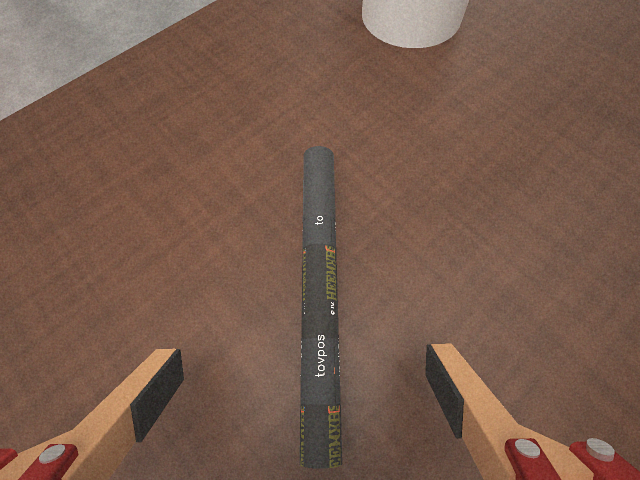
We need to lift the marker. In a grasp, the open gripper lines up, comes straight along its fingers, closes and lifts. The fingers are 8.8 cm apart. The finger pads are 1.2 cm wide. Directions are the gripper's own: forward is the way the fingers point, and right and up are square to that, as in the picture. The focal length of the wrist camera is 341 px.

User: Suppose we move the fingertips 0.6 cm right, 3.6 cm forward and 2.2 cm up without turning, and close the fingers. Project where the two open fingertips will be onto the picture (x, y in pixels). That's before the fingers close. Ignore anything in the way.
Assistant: (222, 276) and (417, 272)

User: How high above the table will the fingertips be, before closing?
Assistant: 1.1 cm

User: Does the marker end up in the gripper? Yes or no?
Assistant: Yes

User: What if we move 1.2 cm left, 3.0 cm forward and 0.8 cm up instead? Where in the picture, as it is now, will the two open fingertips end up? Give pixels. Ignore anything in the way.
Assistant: (182, 309) and (380, 305)

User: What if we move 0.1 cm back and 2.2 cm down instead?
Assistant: (188, 418) and (424, 415)
